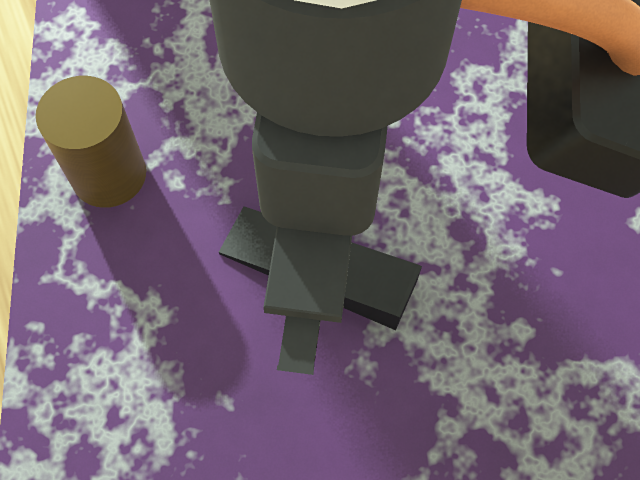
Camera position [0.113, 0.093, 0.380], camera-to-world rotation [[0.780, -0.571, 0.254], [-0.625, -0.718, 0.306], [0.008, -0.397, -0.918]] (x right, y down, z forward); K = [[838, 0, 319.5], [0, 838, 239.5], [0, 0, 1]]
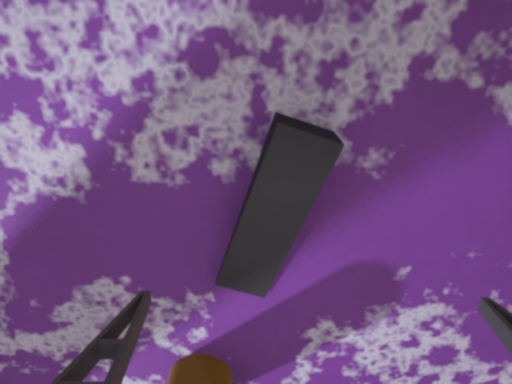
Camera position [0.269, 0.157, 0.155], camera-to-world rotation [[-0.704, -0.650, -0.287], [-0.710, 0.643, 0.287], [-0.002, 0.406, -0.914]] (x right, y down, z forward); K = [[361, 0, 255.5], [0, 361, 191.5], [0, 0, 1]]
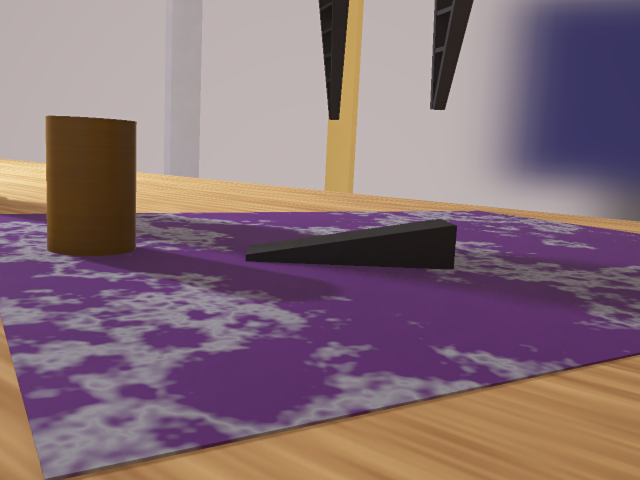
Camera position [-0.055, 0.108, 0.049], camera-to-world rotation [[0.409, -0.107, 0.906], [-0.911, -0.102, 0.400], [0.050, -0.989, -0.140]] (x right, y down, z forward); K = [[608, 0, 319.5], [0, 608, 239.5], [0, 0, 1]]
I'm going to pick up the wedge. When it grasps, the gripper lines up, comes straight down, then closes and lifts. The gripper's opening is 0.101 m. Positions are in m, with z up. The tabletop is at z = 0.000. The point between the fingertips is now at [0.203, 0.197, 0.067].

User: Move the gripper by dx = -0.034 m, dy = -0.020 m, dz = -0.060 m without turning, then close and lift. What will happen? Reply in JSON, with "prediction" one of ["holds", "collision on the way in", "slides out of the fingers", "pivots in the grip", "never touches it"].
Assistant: {"prediction": "collision on the way in"}

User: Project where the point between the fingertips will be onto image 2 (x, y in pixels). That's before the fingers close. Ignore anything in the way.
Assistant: [375, 231]

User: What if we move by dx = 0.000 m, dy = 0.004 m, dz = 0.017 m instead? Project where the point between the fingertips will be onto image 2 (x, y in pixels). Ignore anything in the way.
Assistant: [314, 350]
